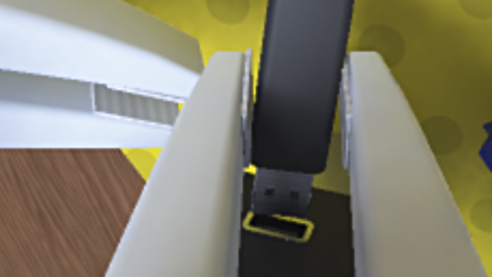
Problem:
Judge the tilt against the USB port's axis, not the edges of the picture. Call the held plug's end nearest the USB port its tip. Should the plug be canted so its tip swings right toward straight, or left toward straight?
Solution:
Right

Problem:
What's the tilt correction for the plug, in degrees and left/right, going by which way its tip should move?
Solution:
4° right

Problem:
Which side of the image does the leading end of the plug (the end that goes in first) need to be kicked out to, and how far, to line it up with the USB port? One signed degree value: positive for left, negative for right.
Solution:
-4°

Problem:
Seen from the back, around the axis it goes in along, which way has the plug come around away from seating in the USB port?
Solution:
Counterclockwise

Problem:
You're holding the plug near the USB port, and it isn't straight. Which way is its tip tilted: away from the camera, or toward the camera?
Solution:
toward

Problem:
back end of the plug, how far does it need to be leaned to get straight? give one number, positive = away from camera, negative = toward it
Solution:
-9°

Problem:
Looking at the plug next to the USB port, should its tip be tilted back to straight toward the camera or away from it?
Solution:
Its tip should be tilted back away from the camera.
